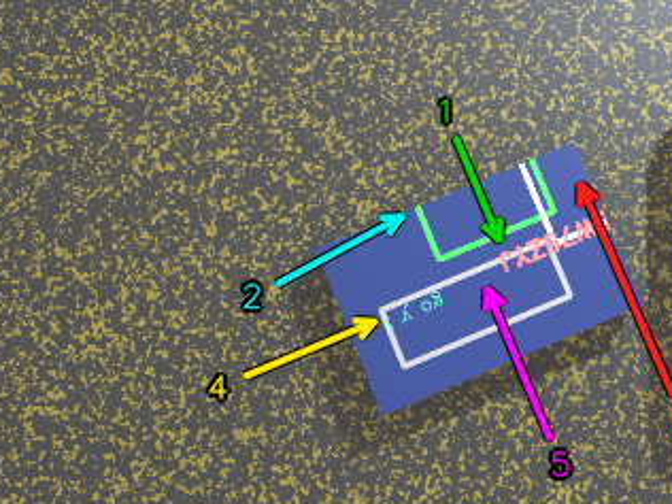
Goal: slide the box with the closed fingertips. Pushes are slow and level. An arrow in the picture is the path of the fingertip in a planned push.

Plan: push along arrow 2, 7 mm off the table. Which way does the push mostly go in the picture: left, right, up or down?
right

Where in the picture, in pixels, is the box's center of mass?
(478, 277)

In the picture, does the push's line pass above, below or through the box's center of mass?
Above it

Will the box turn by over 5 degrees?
Yes.
